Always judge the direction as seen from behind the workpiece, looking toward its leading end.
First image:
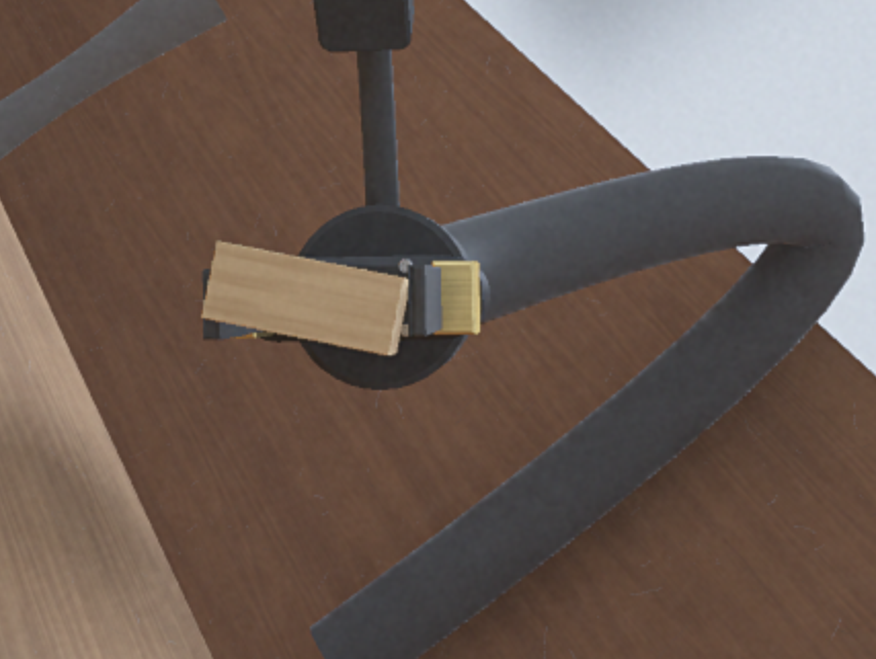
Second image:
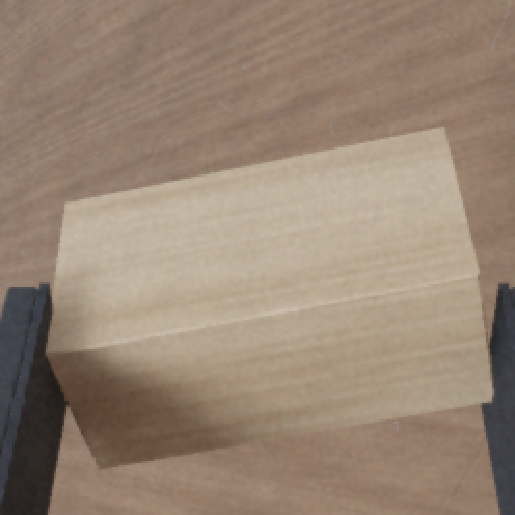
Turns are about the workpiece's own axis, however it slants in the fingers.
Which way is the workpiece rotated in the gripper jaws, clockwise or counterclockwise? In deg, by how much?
counterclockwise, 12°
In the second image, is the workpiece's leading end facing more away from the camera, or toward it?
away
